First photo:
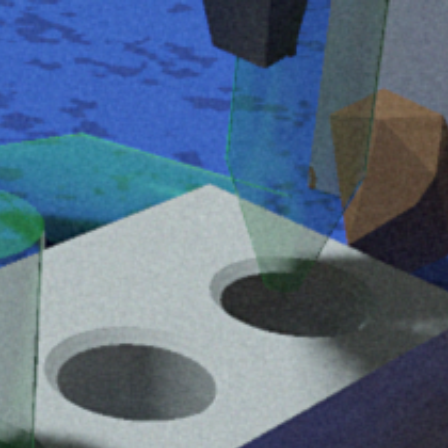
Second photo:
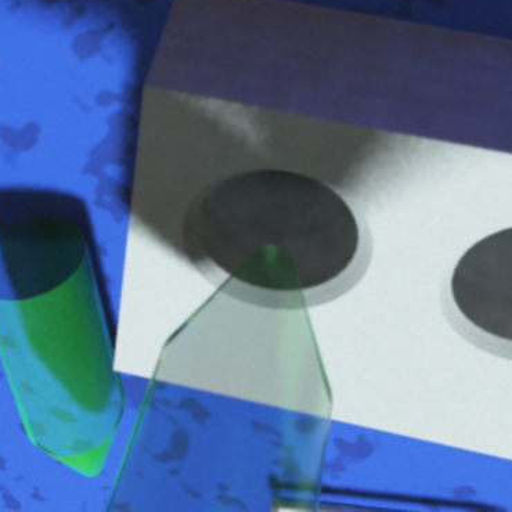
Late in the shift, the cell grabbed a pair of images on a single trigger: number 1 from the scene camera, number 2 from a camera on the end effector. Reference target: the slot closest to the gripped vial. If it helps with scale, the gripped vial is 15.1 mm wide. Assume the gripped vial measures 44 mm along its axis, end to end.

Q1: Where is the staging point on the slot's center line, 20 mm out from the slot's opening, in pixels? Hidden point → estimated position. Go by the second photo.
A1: (260, 430)
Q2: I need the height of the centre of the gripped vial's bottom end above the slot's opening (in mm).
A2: 0.4
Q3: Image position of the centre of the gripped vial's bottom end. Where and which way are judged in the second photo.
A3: (273, 258)
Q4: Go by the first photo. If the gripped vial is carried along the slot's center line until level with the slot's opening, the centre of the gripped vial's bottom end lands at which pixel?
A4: (281, 290)
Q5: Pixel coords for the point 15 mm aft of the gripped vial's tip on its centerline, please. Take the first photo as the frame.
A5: (297, 152)
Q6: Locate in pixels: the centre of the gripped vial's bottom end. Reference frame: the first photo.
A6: (281, 286)
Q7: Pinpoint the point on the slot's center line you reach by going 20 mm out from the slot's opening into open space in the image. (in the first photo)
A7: (317, 123)
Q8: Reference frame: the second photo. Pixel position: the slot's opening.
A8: (275, 242)
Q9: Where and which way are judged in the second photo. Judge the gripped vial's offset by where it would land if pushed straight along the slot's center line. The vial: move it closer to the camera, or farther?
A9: Closer
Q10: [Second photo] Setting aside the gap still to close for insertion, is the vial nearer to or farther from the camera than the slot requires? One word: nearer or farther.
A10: farther
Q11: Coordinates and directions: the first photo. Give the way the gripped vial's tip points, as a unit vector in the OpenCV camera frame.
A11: [-0.12, 0.90, 0.43]
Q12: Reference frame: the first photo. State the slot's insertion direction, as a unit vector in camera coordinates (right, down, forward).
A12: [-0.13, 0.82, 0.56]
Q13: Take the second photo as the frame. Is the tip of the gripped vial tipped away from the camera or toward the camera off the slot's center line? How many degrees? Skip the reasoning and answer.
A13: 5° toward
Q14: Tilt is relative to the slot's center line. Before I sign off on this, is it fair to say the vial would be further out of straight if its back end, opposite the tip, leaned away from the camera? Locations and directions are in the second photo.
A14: Yes
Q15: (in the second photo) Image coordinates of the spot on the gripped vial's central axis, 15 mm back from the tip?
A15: (240, 396)
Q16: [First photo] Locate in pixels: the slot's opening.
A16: (294, 295)
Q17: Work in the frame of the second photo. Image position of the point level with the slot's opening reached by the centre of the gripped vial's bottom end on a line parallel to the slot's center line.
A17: (274, 255)
